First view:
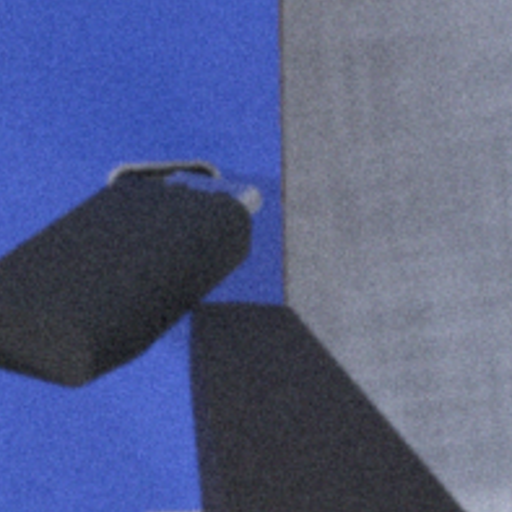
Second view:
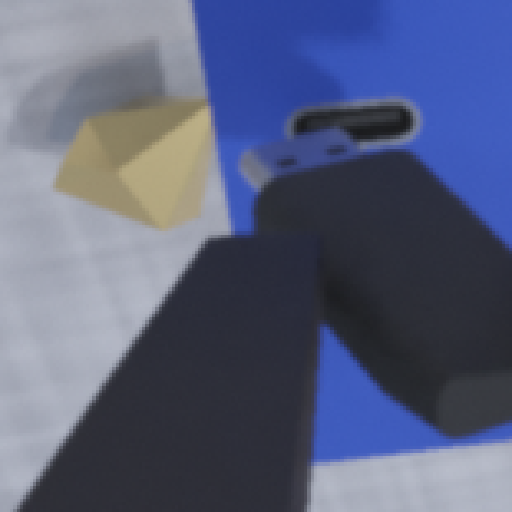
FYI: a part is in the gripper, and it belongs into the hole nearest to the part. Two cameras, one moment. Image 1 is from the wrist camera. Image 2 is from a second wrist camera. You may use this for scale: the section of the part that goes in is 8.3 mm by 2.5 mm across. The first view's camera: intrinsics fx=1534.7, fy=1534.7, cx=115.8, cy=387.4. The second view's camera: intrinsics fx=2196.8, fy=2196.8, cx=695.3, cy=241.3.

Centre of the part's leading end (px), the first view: [215, 191]
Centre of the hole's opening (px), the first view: [163, 183]
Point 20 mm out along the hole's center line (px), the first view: [162, 286]
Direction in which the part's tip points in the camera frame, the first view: [0.44, -0.41, 0.80]
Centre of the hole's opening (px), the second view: [353, 125]
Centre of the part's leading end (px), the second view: [292, 151]
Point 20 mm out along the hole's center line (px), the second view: [357, 269]
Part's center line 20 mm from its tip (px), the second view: [421, 289]
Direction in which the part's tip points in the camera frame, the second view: [-0.54, -0.47, 0.70]
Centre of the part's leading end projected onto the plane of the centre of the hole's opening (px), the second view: [293, 133]
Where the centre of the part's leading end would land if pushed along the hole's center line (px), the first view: [214, 179]
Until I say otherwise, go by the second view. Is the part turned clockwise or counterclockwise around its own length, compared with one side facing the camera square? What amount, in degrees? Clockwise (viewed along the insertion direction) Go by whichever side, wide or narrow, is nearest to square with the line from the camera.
34° clockwise
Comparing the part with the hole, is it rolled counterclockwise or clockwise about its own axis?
Clockwise
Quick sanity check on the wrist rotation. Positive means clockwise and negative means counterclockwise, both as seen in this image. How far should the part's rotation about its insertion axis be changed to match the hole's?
-5°
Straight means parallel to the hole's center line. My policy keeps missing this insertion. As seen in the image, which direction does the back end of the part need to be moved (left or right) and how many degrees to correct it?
Left, 25 degrees
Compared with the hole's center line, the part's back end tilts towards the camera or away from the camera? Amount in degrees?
1° away
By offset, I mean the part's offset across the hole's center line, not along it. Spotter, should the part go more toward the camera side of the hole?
Yes
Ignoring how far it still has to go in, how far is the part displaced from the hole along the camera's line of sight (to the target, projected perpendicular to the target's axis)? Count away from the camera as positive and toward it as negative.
+1 mm
